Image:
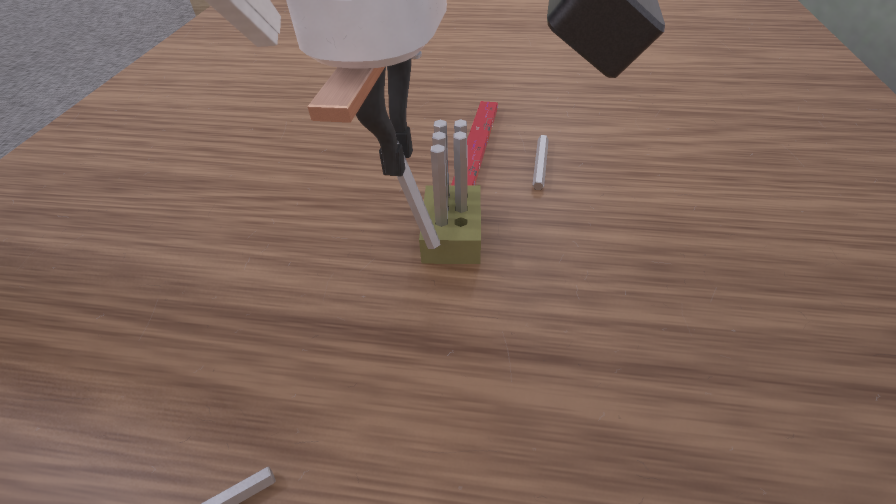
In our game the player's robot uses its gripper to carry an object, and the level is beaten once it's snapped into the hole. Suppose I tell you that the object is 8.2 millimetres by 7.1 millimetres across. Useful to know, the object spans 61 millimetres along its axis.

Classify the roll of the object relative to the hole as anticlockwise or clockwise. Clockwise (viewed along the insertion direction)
Anticlockwise
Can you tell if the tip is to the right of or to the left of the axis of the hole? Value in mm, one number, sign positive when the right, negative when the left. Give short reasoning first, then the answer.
Tip at x=434, y=245, hole at x=460, y=222
Gap along the axis ≈ 6.3 mm
Pushed straight in, it lands at x=434, y=253
Its miss has a component of 27.3 px to the left
Scale that way ≈ 1.74 px/mm
Offset = 27.3 / 1.74 = 15.7 mm
Answer: -15.7
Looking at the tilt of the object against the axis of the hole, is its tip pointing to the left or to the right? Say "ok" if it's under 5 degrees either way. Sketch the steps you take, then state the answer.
Tip at x=434, y=245
30 mm back along its center line: x=414, y=198
If it were straight, that would be at x=431, y=203
The difference has a component of 17.1 px to the left
At about 1.96 px/mm, that's 17.1 / 1.96 = 8.7 mm
Its upper end leans asin(8.7 / 30) = 17° that way, so its tip points to the right
Answer: Right
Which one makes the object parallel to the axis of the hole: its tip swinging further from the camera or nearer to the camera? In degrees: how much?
Further, 14 degrees
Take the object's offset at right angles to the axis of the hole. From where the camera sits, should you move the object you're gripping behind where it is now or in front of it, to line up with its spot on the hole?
Behind
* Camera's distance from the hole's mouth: 29.0 cm
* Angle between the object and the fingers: 20 degrees
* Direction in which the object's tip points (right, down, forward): [0.33, 0.80, 0.50]
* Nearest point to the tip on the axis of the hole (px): x=460, y=213
